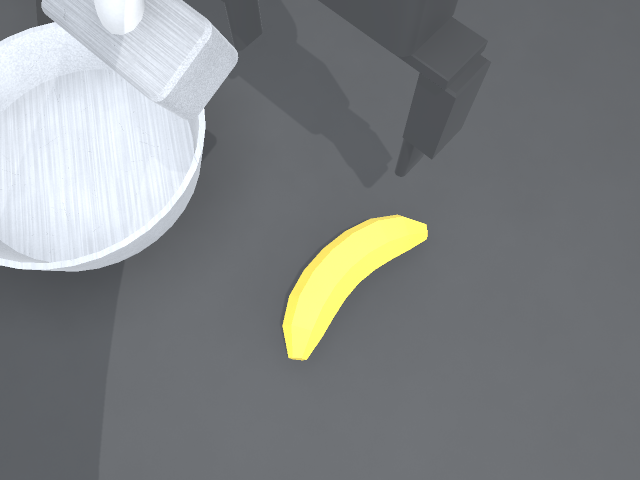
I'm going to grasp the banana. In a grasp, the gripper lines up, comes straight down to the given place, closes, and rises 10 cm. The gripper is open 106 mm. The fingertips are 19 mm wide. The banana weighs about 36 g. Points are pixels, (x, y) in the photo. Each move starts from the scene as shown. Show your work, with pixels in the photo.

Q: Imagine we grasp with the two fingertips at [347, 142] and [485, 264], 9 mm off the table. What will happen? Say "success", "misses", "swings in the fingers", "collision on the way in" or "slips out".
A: Way in: clear.
The fingers overlap it by 4 mm from their tips.
They meet a corner or a slope.
That's too steep for friction to hold.
Answer: slips out

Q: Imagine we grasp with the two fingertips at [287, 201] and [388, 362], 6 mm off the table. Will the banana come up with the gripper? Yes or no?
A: Way in: clear.
The fingers overlap it by 18 mm from their tips.
Width at the pads: 33 mm
Once gripped, the pads press on it head-on.
Weight: about 36 g
Center of mass: [346, 271], 6 mm horizontally from the middle of where it's gripped
The pads can hold that.
Answer: Yes

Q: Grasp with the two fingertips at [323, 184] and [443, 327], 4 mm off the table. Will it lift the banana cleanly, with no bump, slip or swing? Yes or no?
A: Way in: clear.
The fingers overlap it by 19 mm from their tips.
Width at the pads: 28 mm
Once gripped, the pads press on it about 10° from head-on.
Weight: about 36 g
Center of mass: [346, 271], 25 mm horizontally from the middle of where it's gripped
The pads can hold that.
Answer: Yes

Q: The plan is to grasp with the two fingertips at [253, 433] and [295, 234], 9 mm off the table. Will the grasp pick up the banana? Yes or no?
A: Way in: clear.
The fingers overlap it by 13 mm from their tips.
They only catch its edge, so the first finger pushes it aside.
Answer: No

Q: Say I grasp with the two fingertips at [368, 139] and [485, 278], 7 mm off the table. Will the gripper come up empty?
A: Way in: clear.
The fingers overlap it by 4 mm from their tips.
They only catch its edge, so the first finger pushes it aside.
Answer: Yes.

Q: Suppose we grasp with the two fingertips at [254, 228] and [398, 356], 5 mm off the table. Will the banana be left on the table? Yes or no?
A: Way in: clear.
The fingers overlap it by 18 mm from their tips.
Width at the pads: 28 mm
Once gripped, the pads press on it about 5° from head-on.
Weight: about 36 g
Center of mass: [346, 271], 15 mm horizontally from the middle of where it's gripped
The pads can hold that.
Answer: No

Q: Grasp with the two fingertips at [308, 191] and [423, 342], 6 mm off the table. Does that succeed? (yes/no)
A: Way in: clear.
The fingers overlap it by 17 mm from their tips.
Width at the pads: 27 mm
Once gripped, the pads press on it head-on.
Weight: about 36 g
Center of mass: [346, 271], 13 mm horizontally from the middle of where it's gripped
The pads can hold that.
Answer: yes

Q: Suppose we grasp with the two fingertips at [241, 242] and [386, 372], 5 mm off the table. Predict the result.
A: Way in: clear.
The fingers overlap it by 18 mm from their tips.
Width at the pads: 28 mm
Once gripped, the pads press on it about 5° from head-on.
Weight: about 36 g
Center of mass: [346, 271], 26 mm horizontally from the middle of where it's gripped
The pads can hold that.
Answer: It's held firmly, and lifts cleanly.
